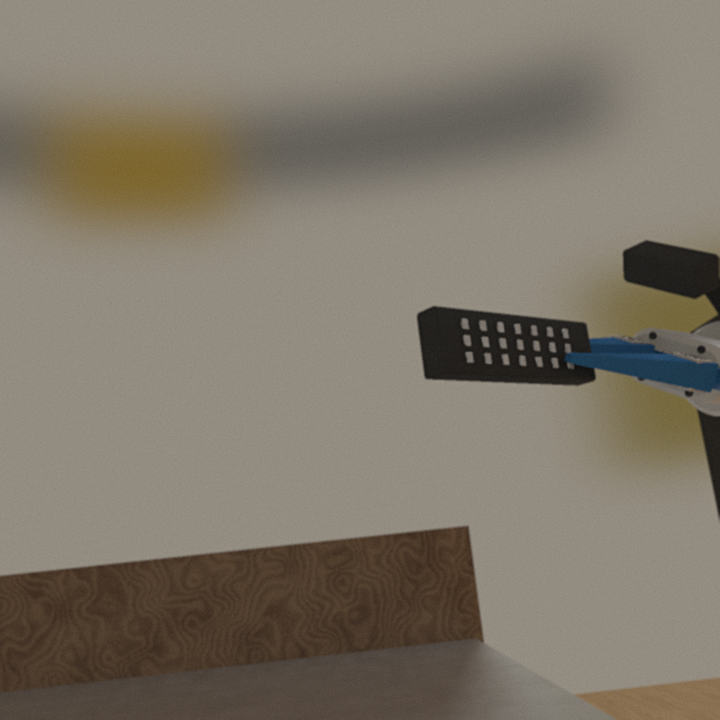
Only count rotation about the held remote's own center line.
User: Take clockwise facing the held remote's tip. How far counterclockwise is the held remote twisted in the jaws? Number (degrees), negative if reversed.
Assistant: 29.5
